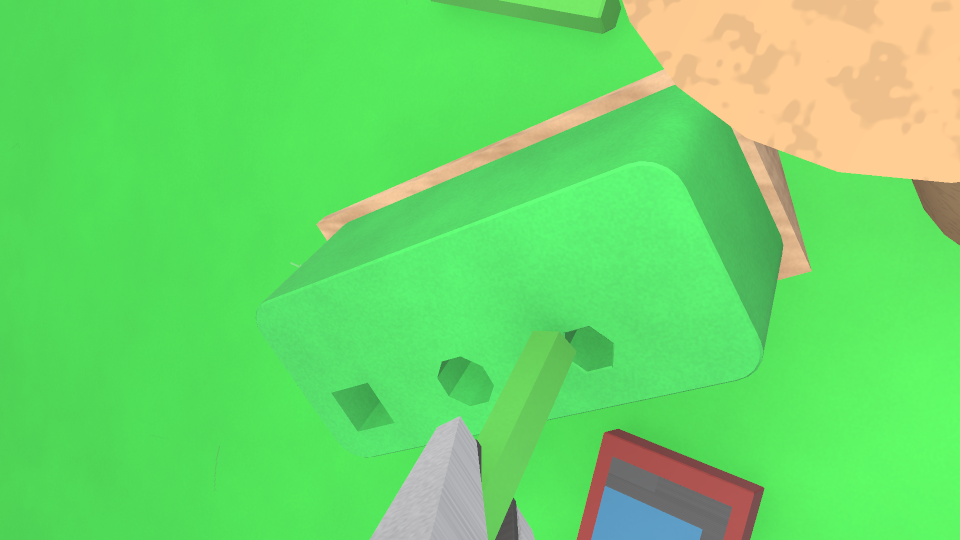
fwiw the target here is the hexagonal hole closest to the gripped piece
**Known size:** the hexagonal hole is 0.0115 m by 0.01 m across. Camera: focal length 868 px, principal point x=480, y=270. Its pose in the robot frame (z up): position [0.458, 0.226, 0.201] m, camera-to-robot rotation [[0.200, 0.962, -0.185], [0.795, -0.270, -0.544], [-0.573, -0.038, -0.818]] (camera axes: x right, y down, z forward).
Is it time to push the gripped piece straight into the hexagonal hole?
No. Roll the gripped piece 18° counterclockwise, as seen from its back end. Shift the gripped piece 6.8 mm right and 2.2 mm to the near side. Then guide it straight in.
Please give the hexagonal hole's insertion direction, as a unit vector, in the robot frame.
[-0.56, 0.00, -0.83]
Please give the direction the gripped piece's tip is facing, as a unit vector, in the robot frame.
[-0.59, 0.00, -0.81]
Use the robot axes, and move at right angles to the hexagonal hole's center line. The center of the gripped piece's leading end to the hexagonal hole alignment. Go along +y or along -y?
+y
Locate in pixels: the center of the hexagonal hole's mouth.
x=587, y=350
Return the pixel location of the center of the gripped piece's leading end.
x=551, y=348
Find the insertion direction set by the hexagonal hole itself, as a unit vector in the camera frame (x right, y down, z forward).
[0.37, -0.50, 0.78]
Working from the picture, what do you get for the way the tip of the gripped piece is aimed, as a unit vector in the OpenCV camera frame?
[0.35, -0.53, 0.77]
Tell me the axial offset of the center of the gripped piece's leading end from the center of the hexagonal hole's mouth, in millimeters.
2.0
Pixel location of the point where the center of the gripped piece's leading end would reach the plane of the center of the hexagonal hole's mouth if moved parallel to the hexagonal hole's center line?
x=554, y=342
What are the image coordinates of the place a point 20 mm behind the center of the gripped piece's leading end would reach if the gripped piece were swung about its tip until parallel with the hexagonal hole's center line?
x=518, y=410
